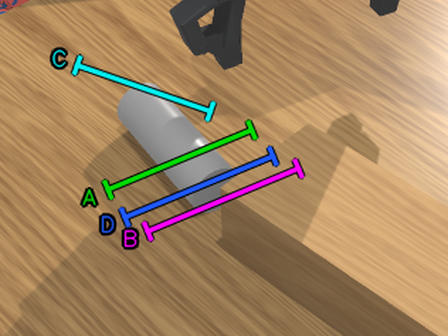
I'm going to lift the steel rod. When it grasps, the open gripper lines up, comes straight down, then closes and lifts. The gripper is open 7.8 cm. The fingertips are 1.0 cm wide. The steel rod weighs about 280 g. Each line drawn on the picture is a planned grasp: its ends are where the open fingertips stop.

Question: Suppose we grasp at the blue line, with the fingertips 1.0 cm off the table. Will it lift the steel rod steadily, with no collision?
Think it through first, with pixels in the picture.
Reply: Open fingertips: (125, 217) and (272, 156)
Way in: clear.
The fingers overlap it by 1.6 cm from their tips.
Width at the pads: 2.4 cm
Once gripped, the pads press on it head-on.
Weight: about 280 g
Center of mass: (176, 145), 2.7 cm horizontally from the middle of where it's gripped
The pads can hold that.
Answer: Yes
